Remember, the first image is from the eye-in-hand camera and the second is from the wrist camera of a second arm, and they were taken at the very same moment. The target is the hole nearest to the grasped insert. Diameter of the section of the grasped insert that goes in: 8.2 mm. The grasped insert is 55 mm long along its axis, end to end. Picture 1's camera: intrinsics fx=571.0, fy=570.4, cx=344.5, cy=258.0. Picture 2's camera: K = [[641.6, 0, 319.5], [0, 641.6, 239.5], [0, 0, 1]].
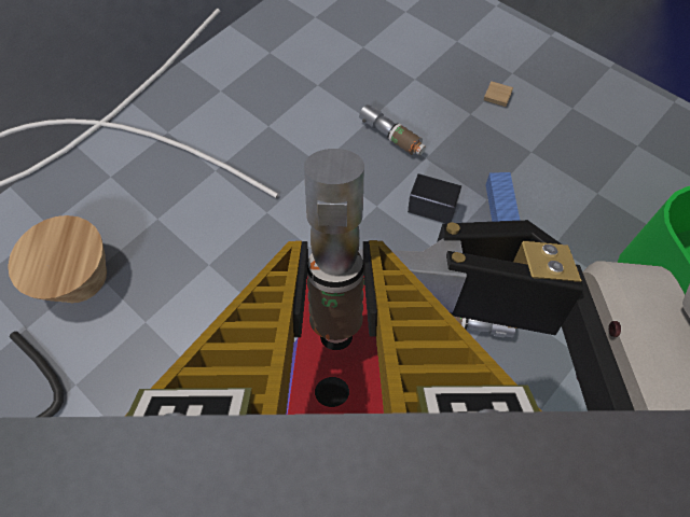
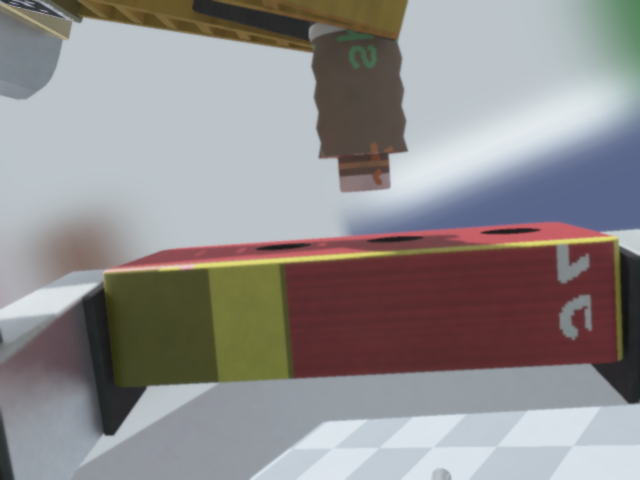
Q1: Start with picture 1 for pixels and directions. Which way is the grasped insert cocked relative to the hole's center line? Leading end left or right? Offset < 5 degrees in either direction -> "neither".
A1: neither
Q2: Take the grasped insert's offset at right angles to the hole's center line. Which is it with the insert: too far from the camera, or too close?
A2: Too close to the camera, 4.2 mm.
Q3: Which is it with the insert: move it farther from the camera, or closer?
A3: Move it farther from the camera, 4.2 mm.
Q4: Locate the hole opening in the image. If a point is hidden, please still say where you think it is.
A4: (336, 337)
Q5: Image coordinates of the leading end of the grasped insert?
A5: (336, 331)
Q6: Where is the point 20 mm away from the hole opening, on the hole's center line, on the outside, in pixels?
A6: (335, 291)
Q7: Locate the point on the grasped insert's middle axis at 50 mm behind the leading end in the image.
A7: (334, 186)
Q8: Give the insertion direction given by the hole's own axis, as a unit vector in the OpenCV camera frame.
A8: [0.00, 0.71, 0.71]
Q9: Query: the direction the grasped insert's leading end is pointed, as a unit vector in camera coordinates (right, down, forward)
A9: [0.00, 0.71, 0.71]
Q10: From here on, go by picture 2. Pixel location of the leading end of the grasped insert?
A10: (365, 190)
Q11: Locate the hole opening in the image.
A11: (395, 239)
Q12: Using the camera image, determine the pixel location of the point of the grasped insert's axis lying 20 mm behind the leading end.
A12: (356, 62)
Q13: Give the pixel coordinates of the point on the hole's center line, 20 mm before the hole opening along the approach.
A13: (386, 113)
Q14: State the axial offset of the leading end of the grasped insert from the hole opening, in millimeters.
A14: 8.1 mm
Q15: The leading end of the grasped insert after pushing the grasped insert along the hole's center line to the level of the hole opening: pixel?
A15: (369, 241)
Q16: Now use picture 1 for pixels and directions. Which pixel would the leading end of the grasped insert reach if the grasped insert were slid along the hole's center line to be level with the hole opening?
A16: (336, 349)
